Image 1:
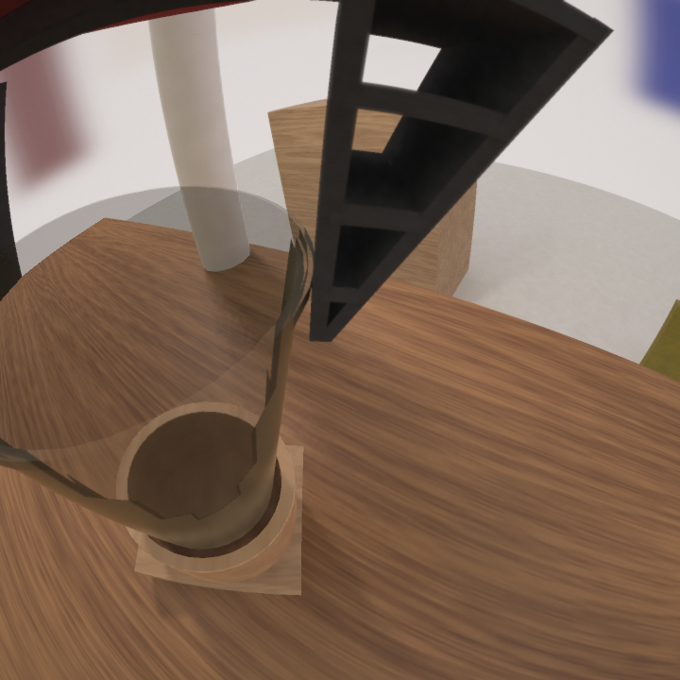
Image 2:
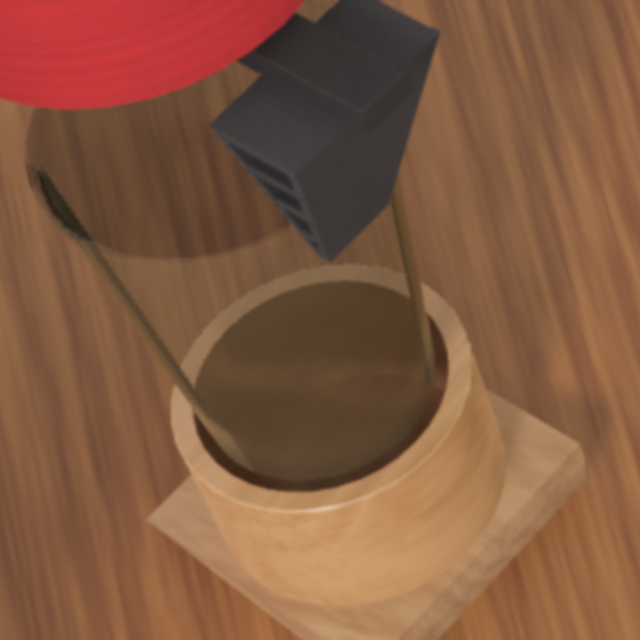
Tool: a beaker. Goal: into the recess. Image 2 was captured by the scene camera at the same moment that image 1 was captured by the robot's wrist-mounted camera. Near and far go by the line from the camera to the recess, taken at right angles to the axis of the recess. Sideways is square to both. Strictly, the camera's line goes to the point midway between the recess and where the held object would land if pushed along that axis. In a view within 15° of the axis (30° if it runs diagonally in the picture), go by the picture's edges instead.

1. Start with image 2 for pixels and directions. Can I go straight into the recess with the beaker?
Yes. It's lined up and straight, so slide it straight in.
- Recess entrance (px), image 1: (200, 478)
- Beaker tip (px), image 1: (200, 478)
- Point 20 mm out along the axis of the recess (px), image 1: (185, 453)
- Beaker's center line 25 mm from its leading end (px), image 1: (180, 445)
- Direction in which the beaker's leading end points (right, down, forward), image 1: [-0.10, 0.72, 0.69]
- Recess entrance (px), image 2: (320, 384)
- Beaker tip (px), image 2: (319, 383)
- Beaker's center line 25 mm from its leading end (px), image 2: (289, 312)
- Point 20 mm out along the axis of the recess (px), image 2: (296, 327)
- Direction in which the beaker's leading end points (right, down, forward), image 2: [0.15, 0.52, 0.84]
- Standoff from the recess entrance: 0.1 mm
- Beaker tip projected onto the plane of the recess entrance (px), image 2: (320, 384)
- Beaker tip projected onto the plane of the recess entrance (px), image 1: (200, 478)

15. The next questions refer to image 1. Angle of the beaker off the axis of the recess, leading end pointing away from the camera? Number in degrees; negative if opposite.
0

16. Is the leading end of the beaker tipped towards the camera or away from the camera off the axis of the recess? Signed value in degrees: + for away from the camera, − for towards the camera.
0
